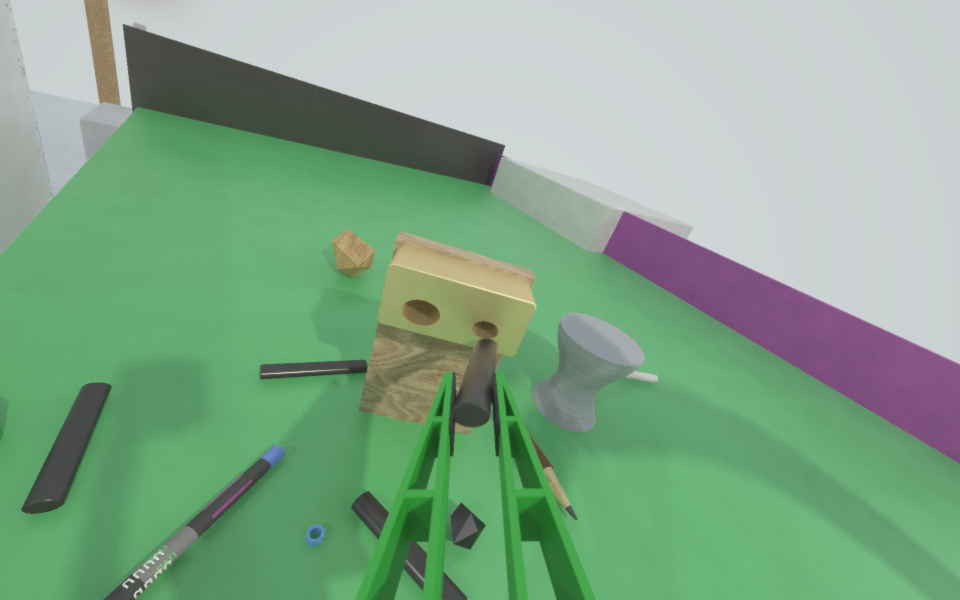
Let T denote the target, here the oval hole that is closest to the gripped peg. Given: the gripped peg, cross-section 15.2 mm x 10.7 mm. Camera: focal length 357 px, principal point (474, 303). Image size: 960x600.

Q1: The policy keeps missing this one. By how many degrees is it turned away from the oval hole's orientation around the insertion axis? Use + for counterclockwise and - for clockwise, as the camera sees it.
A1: 18°
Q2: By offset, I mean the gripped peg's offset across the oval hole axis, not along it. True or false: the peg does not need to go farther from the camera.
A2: True
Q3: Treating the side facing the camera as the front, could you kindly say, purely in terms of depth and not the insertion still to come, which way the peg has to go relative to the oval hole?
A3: Toward the front
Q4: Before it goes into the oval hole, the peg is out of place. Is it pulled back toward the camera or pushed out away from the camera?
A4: Pushed out
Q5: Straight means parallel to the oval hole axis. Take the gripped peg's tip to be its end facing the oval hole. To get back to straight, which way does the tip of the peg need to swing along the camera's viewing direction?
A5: Toward the camera
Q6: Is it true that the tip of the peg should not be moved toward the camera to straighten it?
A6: No
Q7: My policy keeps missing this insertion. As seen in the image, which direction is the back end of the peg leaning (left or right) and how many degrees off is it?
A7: Left, 5 degrees
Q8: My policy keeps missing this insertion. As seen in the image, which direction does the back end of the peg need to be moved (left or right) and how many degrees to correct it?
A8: Right, 5 degrees
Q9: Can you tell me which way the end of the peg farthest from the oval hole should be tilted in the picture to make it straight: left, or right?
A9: Right
